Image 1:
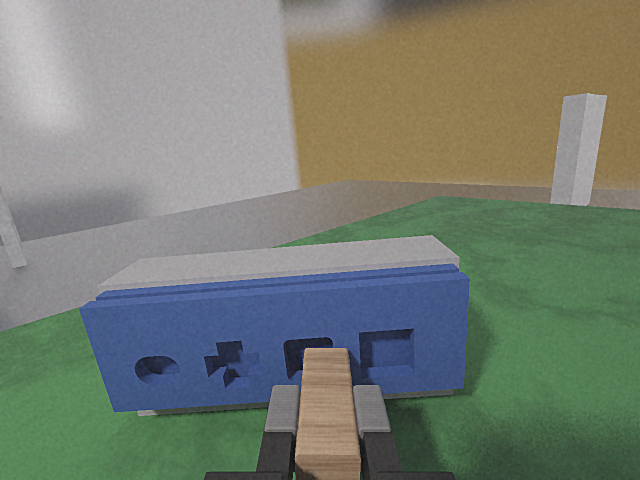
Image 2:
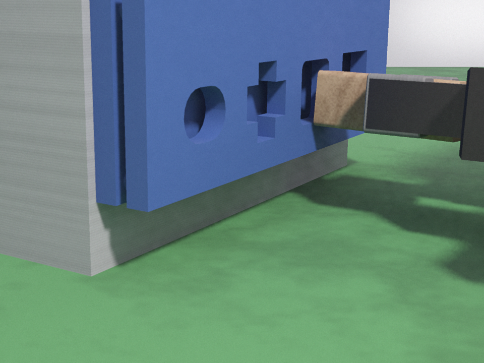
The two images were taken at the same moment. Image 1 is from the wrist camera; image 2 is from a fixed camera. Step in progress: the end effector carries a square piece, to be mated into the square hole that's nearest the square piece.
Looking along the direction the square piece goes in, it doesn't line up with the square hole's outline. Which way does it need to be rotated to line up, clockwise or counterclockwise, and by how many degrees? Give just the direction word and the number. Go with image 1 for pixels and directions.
counterclockwise 5

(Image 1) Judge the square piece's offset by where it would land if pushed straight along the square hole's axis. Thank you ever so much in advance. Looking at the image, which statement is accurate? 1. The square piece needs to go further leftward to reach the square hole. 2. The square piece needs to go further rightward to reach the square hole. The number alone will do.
1

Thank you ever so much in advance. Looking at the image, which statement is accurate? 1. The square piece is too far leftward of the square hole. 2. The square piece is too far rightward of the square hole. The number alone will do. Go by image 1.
2

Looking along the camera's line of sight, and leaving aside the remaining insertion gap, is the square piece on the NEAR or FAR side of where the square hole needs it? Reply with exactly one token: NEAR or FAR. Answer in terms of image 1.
FAR

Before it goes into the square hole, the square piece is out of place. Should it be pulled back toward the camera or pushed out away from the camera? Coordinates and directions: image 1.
Pulled back

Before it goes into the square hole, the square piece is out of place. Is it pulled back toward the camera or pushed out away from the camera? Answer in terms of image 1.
Pushed out
